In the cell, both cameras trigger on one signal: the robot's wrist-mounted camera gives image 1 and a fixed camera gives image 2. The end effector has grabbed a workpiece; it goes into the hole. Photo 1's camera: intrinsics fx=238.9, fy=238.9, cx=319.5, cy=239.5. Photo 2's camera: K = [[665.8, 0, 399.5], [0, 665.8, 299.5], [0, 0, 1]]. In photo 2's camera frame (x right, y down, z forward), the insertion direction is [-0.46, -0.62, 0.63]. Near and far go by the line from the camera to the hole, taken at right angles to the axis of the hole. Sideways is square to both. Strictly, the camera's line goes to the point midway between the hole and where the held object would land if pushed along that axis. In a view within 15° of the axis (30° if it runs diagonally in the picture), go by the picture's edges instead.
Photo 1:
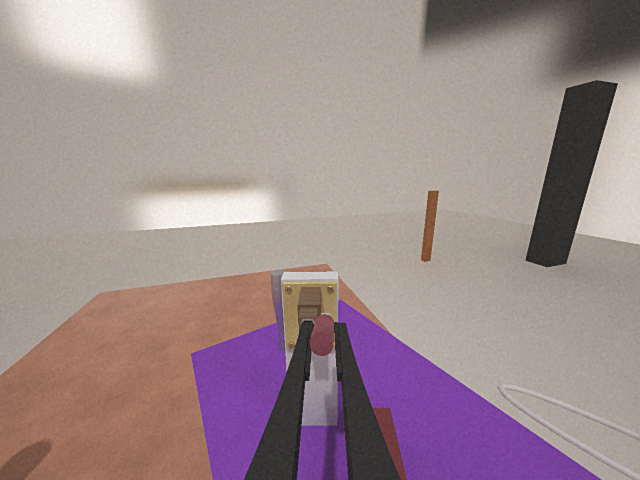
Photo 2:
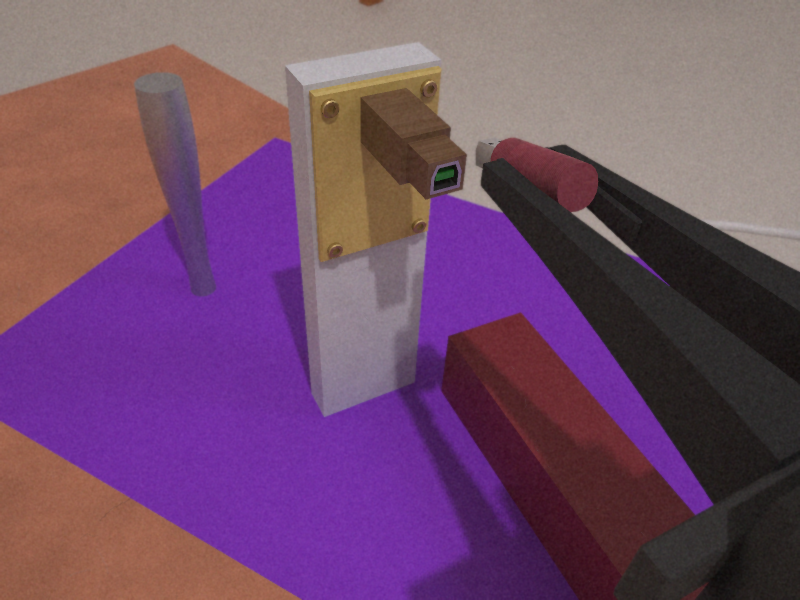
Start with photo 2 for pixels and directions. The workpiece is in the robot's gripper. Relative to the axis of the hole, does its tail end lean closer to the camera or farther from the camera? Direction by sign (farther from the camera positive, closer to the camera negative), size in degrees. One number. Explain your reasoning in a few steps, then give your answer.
Tip at [486, 151]
30 mm back along its center line: [545, 174]
If it were straight, that would be at [546, 203]
The difference has a component of 16.7 px closer to the camera
At about 2.28 px/mm, that's 16.7 / 2.28 = 7.3 mm
Its tail end leans asin(7.3 / 30) = 14° that way, so its tip points farther from the camera
Final answer: -14
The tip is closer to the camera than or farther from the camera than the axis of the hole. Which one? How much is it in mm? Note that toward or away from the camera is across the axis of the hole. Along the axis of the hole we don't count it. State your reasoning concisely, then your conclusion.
Photo 2: tip at [486, 151], hole at [446, 177]
Photo 1: tip at [325, 318], hole at [308, 325]
Let g be the gap along the axis, d the offset away from photo 2's camera, and s the offset downward in photo 2
s ≈ -13.8 mm
In photo 2 it looks 3.3 mm out along the axis: 0.71 g + 0.7 d + 0.03 s = 3.3
In photo 1 it looks 11.8 mm across the axis (right is positive): 0.78 d - 0.63 s = 11.8
Solving: g = 1.3 mm, d = 4.0 mm
Final answer: 4.0 mm farther
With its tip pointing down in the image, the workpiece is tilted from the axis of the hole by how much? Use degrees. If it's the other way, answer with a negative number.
10
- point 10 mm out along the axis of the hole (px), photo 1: [307, 334]
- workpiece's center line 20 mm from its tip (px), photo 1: [324, 327]
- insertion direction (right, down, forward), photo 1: [0.02, -0.27, 0.96]
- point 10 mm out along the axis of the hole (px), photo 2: [463, 194]
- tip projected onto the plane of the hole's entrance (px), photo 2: [484, 149]
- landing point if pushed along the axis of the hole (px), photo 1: [325, 317]
